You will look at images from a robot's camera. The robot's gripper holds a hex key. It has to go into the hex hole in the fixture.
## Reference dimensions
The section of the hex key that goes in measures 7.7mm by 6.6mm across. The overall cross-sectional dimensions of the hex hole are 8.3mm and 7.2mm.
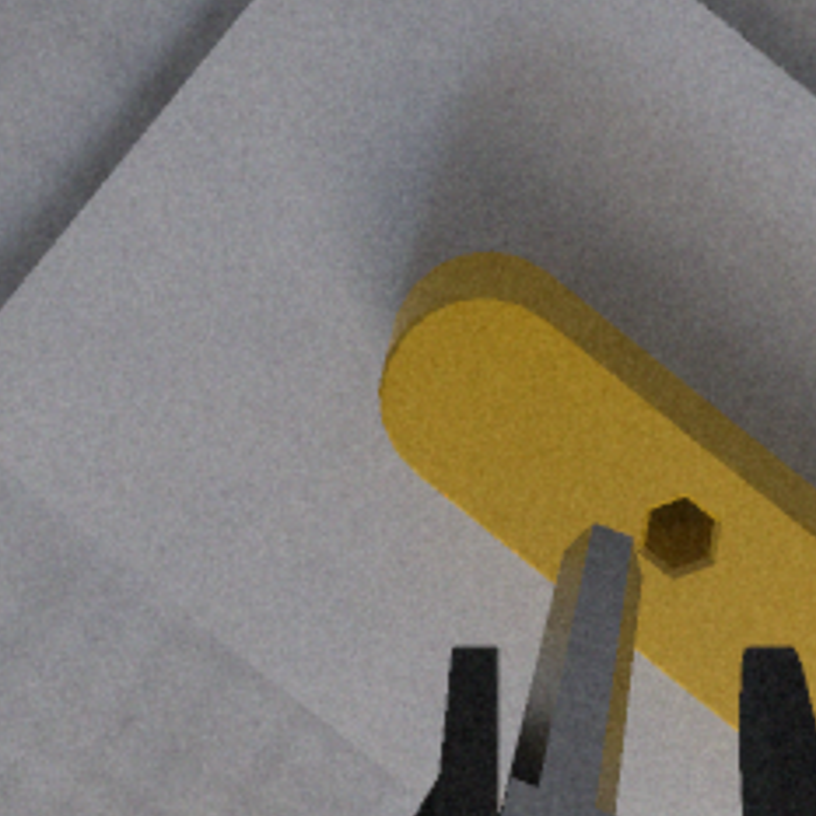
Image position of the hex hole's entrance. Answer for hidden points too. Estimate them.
x=680, y=536
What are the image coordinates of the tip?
x=603, y=562
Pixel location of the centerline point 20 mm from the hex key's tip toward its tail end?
x=584, y=668
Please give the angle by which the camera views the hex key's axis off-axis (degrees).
23
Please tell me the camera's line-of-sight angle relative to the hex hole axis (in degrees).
28
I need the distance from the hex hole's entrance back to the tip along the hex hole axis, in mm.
24
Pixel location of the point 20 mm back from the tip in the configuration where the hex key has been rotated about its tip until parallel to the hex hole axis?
x=613, y=693
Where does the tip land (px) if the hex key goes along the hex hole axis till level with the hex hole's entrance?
x=594, y=445
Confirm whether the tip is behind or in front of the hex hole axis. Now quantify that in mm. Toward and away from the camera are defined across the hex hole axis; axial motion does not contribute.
11 mm in front
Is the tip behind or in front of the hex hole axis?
in front
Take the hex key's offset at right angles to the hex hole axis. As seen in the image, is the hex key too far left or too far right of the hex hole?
Too far left
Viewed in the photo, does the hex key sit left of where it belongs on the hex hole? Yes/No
Yes
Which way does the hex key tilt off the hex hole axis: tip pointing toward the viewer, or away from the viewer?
away
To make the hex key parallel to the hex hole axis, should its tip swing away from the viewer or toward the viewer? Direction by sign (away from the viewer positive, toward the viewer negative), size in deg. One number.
-6
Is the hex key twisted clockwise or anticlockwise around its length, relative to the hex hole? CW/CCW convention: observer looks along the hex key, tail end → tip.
anticlockwise
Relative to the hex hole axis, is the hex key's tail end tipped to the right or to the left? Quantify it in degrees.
6 degrees left
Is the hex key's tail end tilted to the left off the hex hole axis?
yes
